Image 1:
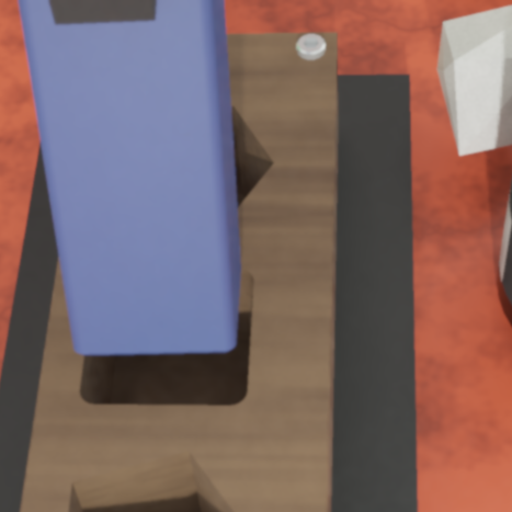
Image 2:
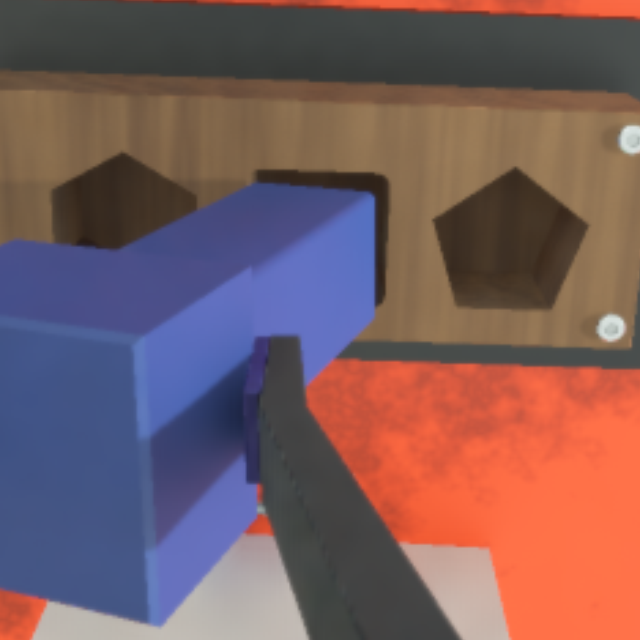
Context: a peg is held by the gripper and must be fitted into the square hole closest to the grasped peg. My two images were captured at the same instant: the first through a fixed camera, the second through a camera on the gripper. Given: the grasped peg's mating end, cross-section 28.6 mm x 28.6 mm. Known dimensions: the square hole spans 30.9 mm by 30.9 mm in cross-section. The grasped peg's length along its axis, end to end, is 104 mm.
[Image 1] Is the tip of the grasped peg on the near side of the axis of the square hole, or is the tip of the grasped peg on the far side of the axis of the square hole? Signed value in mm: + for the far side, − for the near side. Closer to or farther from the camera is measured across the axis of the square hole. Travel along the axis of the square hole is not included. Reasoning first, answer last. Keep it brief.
Image 1: tip at [161, 311], square hole at [168, 334]
Image 2: tip at [313, 251], square hole at [317, 240]
Let g be the gap along the axis, d the offset away from image 1's camera, and s the offset to the right in image 1
s ≈ -0.5 mm
In image 1 it looks 4.3 mm out along the axis: 0.58 g + 0.82 d = 4.3
In image 2 it looks -0.7 mm across the axis (right is positive): -0.96 d - 0.29 s = -0.7
Solving: g = 6.2 mm, d = 0.9 mm
Final answer: 0.9

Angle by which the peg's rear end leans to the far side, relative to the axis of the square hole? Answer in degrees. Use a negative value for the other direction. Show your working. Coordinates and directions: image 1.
If it were straight, the peg would be seen about 36° from end-on
It's seen about 56° from end-on
Its rear end leans 56 - 36 = 20° to the far side, so its tip points to the near side
Final answer: 20

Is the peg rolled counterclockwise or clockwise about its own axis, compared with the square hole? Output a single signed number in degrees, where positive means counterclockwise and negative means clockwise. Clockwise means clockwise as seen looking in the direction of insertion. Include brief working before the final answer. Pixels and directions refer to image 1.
Across its tip, its midline runs from [90, 313] to [232, 310]
Matched to the square hole, that would run from [90, 312] to [232, 311]
So it's rolled about 2° counterclockwise
Final answer: 2

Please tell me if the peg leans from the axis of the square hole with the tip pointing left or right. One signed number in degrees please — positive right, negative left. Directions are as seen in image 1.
-4

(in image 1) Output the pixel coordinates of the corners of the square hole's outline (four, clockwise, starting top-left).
[95, 268], [254, 268], [246, 405], [77, 404]

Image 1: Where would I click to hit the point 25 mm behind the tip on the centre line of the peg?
[147, 190]

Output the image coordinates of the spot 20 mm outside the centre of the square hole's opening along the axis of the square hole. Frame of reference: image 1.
[155, 269]

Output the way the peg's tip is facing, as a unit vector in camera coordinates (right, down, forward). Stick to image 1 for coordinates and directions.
[0.05, 0.78, 0.62]

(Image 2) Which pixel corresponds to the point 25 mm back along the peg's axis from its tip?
[264, 285]

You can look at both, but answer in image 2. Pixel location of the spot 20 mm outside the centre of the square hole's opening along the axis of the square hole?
[314, 267]

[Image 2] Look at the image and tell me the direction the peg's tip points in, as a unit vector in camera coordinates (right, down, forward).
[0.35, -0.28, 0.90]

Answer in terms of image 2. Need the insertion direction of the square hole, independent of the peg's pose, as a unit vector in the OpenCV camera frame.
[0.00, -0.30, 0.95]

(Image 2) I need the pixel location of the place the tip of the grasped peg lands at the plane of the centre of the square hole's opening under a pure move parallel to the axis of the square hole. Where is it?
[313, 243]

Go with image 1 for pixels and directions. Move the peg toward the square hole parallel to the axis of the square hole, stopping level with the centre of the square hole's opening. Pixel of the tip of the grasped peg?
[165, 331]
